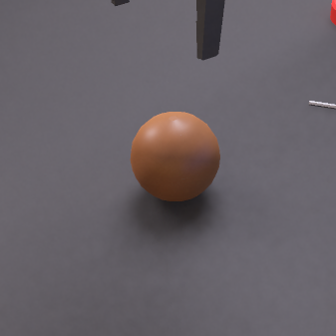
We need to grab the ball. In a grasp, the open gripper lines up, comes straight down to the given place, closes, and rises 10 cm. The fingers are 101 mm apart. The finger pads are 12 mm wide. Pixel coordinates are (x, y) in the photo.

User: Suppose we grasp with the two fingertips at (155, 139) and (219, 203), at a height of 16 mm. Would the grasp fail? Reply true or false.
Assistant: false
